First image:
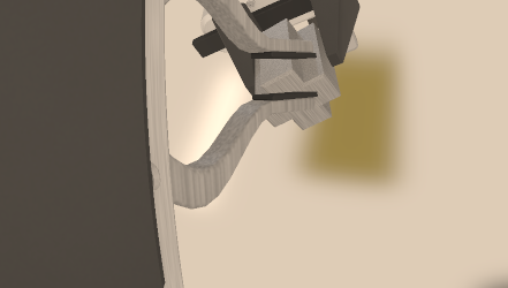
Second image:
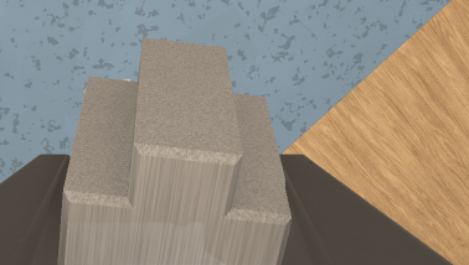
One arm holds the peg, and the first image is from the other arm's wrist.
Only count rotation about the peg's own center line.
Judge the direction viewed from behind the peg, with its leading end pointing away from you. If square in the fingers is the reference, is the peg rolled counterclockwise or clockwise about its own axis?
Clockwise
